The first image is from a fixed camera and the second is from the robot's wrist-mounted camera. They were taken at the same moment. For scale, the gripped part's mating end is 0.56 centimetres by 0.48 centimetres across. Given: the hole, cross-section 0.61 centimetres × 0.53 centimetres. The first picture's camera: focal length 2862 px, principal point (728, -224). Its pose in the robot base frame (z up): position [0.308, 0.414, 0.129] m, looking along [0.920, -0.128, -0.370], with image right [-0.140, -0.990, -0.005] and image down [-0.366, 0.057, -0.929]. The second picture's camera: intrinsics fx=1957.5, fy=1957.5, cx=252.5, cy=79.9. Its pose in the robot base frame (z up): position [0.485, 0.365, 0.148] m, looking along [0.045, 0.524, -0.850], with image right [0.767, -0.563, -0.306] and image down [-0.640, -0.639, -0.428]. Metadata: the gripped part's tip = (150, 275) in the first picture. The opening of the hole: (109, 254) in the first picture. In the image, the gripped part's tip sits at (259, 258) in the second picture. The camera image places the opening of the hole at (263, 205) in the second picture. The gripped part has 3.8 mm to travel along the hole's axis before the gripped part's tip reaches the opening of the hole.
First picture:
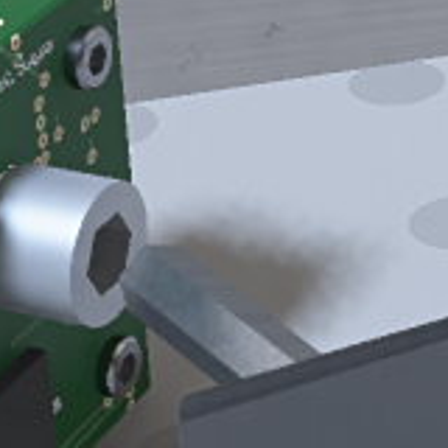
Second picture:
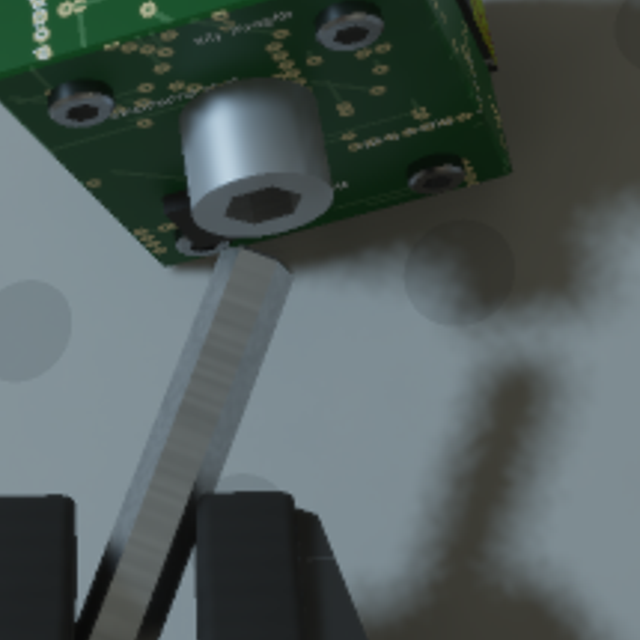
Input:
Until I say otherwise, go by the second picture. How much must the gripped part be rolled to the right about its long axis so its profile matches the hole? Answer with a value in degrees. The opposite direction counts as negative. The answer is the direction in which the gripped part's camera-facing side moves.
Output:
-21
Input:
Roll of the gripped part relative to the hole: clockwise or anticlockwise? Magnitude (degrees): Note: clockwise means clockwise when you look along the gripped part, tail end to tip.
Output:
21 deg clockwise
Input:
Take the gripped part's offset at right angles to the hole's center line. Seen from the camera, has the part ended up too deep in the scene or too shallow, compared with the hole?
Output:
Too deep
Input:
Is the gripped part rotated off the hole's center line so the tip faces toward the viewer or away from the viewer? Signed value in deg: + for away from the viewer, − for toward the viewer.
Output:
-8
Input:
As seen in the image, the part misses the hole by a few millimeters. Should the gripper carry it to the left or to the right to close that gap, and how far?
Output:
To the right, 0.8 mm
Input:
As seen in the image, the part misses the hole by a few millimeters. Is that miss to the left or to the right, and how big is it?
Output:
To the left, 0.8 mm
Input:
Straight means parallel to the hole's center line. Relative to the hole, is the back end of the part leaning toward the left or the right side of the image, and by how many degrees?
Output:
Toward the left side, 29 degrees
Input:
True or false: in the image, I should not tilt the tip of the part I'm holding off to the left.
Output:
False
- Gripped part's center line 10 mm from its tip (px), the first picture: (226, 335)
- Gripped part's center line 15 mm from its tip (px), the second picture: (184, 456)
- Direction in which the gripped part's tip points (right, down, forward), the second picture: [0.35, -0.88, 0.32]
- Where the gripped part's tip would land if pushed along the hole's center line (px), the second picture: (252, 211)
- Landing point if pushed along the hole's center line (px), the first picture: (102, 266)
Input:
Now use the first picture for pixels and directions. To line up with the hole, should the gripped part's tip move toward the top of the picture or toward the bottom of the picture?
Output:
Up
